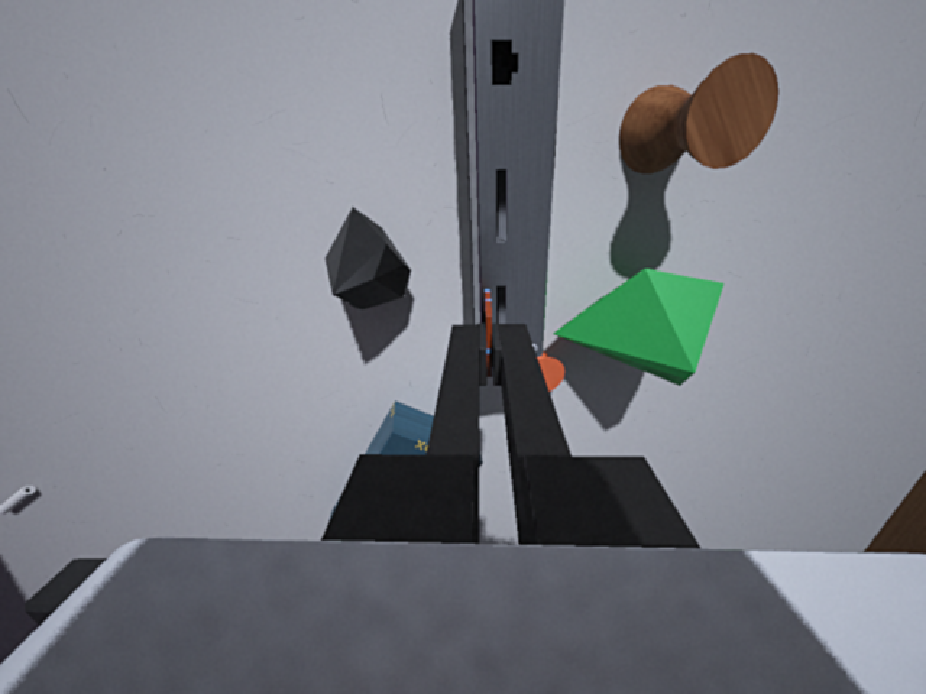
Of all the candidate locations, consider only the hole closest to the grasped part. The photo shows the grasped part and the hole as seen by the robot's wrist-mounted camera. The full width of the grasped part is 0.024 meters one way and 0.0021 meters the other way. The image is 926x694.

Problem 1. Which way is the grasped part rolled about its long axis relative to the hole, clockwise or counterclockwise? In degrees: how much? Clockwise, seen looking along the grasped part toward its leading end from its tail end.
clockwise, 1°

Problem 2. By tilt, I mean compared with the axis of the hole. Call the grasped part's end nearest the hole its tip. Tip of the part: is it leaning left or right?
Right.

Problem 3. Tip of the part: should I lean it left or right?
Left.

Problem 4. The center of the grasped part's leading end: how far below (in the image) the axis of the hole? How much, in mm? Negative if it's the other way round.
0
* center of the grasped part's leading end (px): (487, 316)
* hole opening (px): (501, 314)
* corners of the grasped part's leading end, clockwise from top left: (485, 289), (490, 289), (489, 342), (485, 342)
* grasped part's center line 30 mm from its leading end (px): (488, 345)
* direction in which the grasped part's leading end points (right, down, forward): [0.05, -0.42, 0.91]
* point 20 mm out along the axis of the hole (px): (513, 331)
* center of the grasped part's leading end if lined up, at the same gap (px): (502, 316)
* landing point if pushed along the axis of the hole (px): (486, 314)
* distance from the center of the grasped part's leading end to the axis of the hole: 7 mm
